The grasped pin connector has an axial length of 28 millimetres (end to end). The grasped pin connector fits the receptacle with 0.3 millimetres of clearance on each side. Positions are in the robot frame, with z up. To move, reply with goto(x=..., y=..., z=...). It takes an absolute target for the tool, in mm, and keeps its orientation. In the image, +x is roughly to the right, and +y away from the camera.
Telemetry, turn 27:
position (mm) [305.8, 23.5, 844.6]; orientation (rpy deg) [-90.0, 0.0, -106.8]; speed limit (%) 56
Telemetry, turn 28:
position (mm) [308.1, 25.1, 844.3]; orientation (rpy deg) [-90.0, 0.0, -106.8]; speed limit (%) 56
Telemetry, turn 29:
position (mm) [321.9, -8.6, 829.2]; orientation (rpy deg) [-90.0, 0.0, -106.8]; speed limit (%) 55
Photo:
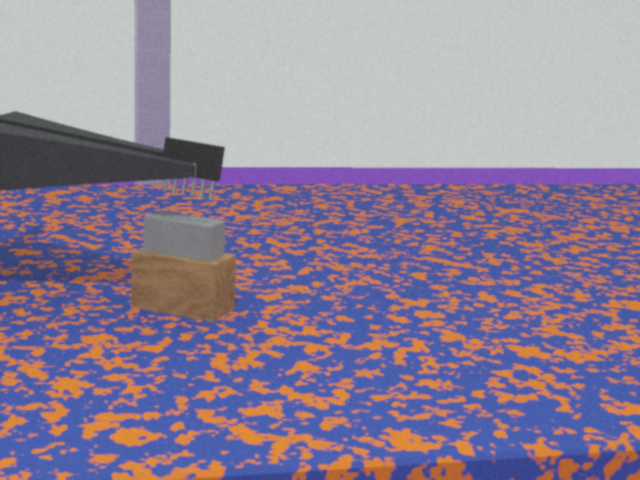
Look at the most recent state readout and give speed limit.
55%

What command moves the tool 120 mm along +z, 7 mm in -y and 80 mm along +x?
goto(x=401.9, y=-15.6, z=949.2)
